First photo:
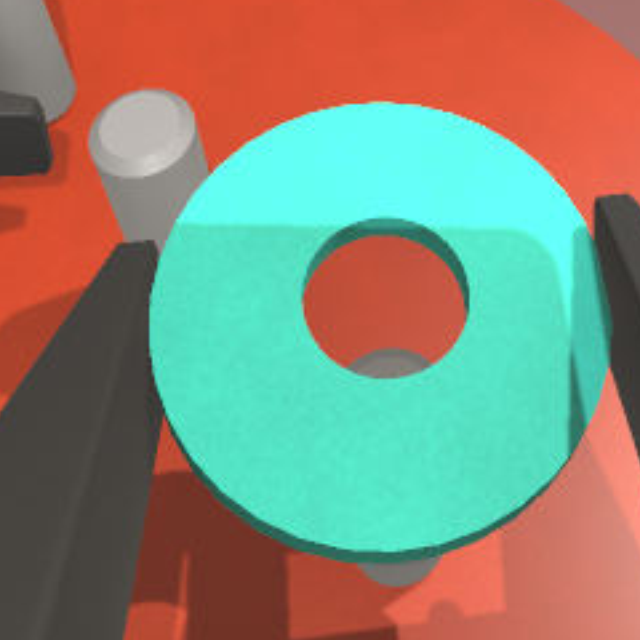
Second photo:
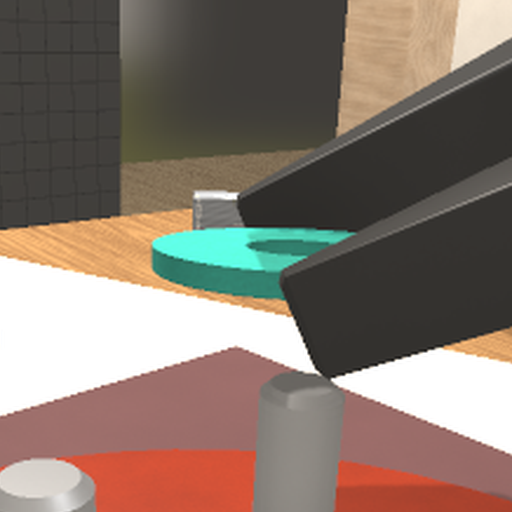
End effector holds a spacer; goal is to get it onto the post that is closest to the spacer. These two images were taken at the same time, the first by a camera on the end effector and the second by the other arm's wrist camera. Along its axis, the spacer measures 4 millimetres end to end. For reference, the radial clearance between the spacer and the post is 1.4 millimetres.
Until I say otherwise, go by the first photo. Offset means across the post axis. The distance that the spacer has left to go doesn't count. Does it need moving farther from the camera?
No.

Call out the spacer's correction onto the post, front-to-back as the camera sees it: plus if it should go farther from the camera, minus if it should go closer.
-2.4 mm

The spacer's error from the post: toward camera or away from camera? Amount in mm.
Away from camera, 2.4 mm.

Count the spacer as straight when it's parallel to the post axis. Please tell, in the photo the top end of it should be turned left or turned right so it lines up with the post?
left

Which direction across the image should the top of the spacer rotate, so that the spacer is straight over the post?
Left
